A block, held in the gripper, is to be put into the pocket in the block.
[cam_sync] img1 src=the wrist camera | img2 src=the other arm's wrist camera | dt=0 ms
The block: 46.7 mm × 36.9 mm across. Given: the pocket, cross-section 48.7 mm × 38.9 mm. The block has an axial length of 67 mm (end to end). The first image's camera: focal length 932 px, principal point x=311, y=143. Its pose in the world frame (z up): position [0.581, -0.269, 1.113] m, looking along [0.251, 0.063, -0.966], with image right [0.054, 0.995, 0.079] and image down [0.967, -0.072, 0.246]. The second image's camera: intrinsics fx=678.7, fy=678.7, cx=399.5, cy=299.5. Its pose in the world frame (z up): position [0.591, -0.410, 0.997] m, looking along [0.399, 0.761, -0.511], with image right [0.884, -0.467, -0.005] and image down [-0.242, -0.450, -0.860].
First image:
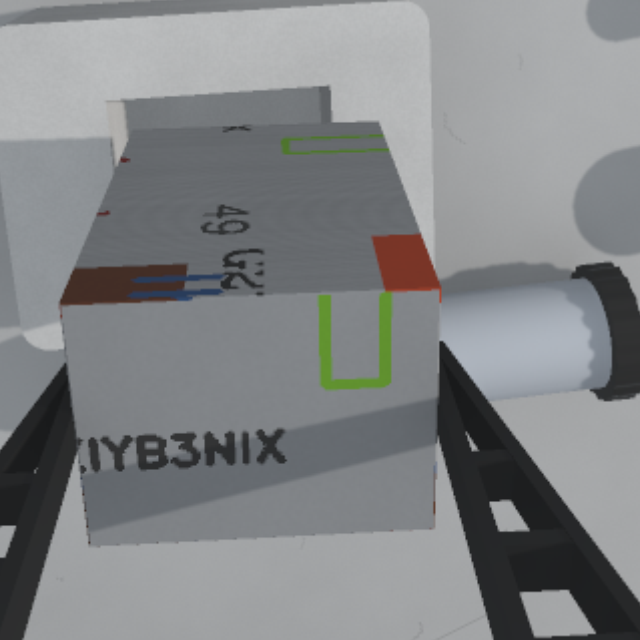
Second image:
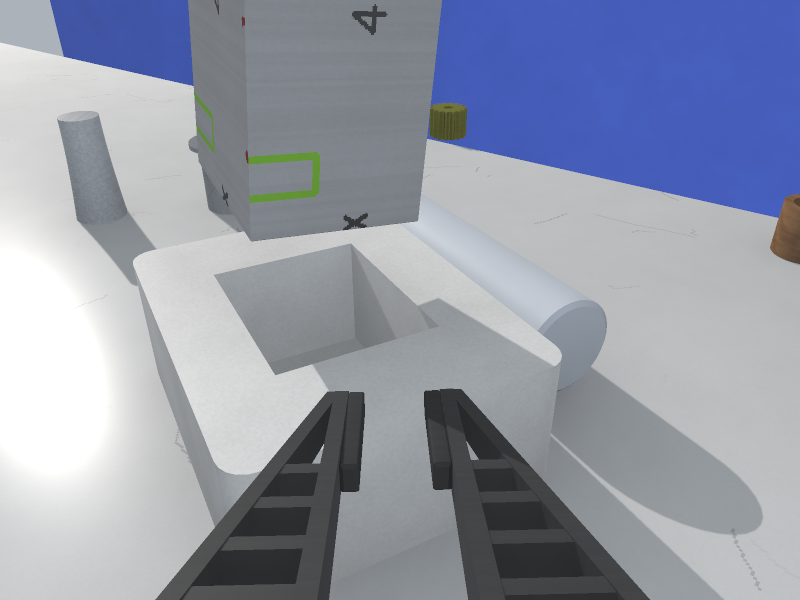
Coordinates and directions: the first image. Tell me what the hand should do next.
Tilt the block's back end 5.0° closer to the camera, pivoting on its leading end. Move the block 0.0070 m left. Then slide it straight in.
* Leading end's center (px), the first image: x=260, y=214
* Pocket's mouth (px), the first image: x=225, y=178
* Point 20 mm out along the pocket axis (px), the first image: x=224, y=206
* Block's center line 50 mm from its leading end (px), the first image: x=258, y=351
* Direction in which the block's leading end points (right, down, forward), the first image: [-0.05, -0.33, 0.94]
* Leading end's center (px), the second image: x=301, y=190
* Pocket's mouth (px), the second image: x=319, y=298
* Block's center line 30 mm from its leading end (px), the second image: x=303, y=55
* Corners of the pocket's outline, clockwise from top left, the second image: x=213, y=274, x=350, y=243, x=439, y=326, x=275, y=375
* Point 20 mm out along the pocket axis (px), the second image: x=313, y=223
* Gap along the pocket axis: 0.0255 m
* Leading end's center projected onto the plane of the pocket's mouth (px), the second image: x=309, y=286
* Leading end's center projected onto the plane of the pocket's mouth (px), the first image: x=257, y=177
